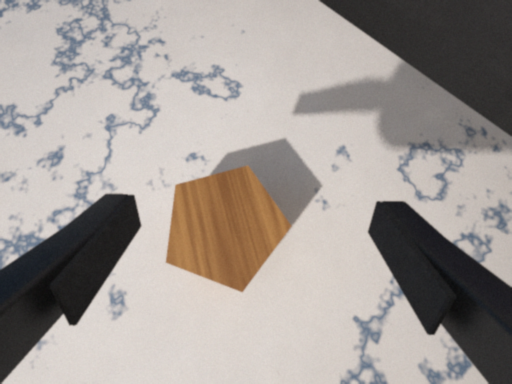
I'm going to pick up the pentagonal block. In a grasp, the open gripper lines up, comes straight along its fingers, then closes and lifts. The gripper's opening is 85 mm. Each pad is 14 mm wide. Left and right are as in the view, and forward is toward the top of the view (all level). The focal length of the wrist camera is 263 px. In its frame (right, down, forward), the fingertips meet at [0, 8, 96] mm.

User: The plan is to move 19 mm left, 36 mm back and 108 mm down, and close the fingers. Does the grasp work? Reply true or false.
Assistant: false

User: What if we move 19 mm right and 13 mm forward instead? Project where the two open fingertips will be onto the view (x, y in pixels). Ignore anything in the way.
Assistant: [193, 176] and [416, 182]

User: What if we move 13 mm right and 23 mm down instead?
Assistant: [188, 221] and [377, 226]

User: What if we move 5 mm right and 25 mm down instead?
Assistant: [171, 222] and [358, 226]

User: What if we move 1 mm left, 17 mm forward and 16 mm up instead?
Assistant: [121, 147] and [383, 154]

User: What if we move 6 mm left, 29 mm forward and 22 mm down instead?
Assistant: [153, 161] and [331, 166]

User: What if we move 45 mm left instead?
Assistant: [15, 210] and [249, 216]

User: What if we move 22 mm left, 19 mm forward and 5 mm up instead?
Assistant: [78, 156] and [310, 162]
